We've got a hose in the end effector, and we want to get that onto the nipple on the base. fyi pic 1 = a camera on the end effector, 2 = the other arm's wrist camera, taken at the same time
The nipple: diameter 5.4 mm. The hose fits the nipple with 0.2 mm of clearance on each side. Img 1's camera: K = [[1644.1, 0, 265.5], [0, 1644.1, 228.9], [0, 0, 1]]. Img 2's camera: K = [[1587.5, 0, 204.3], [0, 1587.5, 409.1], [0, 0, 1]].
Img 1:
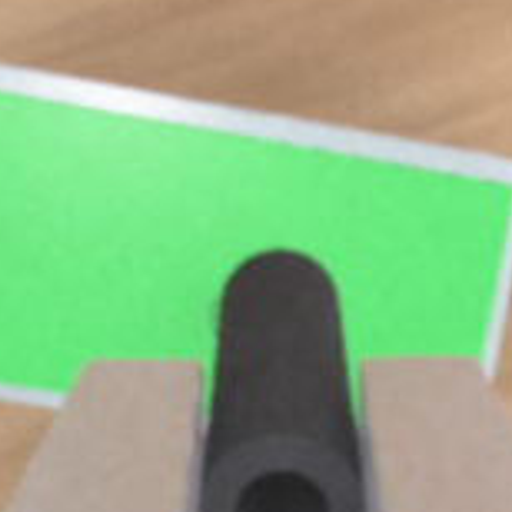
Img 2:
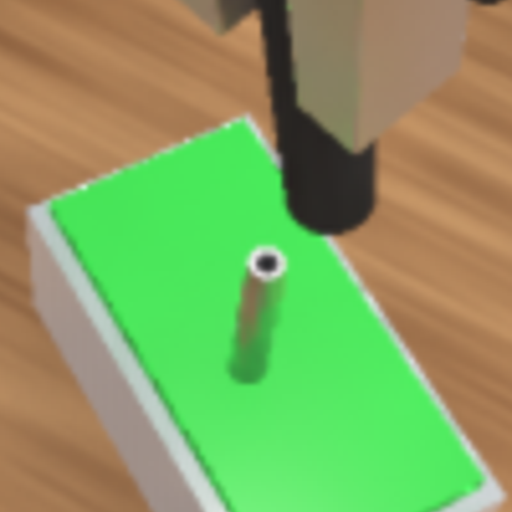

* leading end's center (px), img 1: (279, 304)
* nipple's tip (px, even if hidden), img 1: (251, 360)
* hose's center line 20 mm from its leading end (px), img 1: (280, 386)
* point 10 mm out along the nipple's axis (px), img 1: (261, 382)
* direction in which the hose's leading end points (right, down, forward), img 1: [0.00, -0.25, 0.97]
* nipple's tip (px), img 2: (267, 262)
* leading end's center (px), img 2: (330, 196)
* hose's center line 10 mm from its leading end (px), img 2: (326, 146)
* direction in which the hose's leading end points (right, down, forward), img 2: [0.12, 0.40, 0.91]
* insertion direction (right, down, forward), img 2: [-0.06, 0.42, 0.90]
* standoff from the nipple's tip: 10 mm
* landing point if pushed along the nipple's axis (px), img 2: (319, 242)
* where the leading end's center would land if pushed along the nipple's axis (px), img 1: (269, 288)

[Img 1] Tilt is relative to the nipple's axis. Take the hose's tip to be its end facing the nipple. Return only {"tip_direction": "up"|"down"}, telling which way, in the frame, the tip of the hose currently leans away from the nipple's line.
{"tip_direction": "up"}

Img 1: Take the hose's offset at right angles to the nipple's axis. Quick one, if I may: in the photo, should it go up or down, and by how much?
Down, 7 mm

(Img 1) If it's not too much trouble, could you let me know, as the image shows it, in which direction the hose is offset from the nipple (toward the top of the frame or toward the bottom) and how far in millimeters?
Toward the top of the frame, 7 mm
